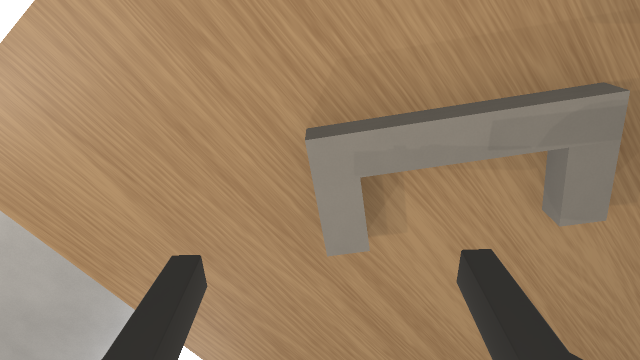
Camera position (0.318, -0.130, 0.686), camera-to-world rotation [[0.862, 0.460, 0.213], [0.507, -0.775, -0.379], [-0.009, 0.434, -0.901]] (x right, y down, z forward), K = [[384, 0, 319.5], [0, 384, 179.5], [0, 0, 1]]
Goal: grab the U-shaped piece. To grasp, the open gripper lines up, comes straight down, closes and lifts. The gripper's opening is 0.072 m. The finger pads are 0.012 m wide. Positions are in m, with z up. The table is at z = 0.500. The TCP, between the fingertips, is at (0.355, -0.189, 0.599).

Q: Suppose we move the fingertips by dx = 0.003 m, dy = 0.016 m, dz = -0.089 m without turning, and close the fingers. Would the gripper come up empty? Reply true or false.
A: true

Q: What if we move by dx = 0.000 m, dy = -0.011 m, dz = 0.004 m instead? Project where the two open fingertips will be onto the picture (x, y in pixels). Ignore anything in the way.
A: (185, 306) and (438, 301)

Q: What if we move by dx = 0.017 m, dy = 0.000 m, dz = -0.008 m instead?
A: (260, 276) and (492, 271)

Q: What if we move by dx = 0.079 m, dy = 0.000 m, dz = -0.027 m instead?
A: (409, 308) and (596, 305)

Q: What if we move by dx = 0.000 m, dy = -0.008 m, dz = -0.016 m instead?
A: (208, 256) and (428, 252)

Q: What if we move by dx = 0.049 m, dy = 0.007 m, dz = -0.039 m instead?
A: (353, 247) and (537, 243)

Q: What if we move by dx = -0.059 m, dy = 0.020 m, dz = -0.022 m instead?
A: (61, 89) and (313, 82)

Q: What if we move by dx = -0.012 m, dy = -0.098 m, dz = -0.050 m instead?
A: (132, 332) and (278, 330)
